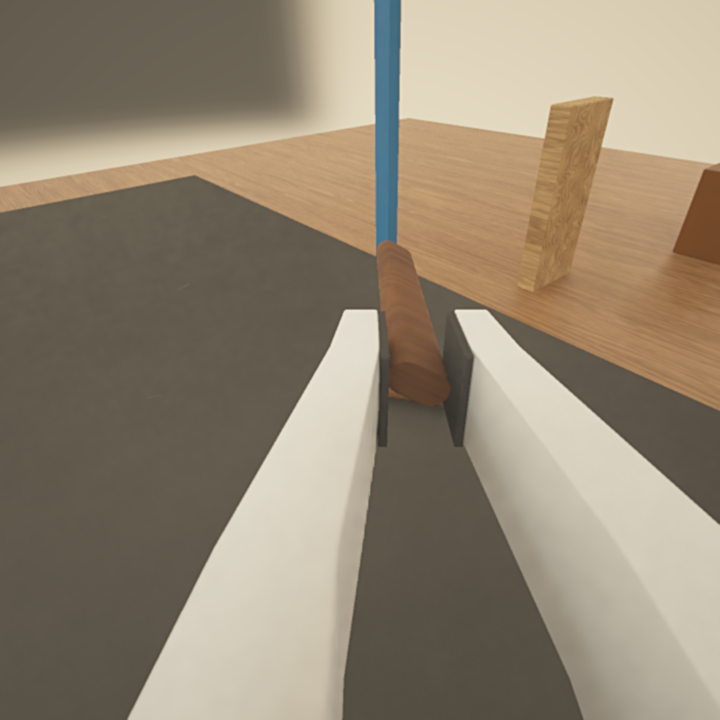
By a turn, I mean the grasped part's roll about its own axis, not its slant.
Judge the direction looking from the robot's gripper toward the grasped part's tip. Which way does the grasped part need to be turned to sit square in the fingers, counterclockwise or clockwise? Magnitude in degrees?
28 degrees counterclockwise
